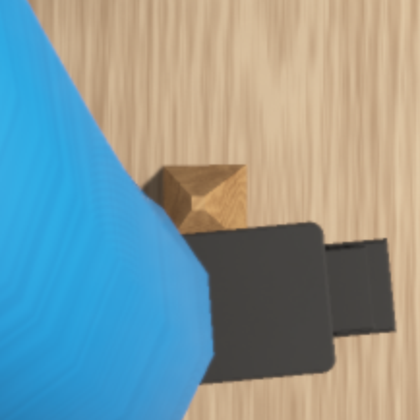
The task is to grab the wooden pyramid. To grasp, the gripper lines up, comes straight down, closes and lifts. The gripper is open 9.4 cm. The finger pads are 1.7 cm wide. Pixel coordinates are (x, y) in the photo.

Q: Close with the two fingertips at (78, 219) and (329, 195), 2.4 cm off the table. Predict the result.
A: It's held firmly, and lifts cleanly.
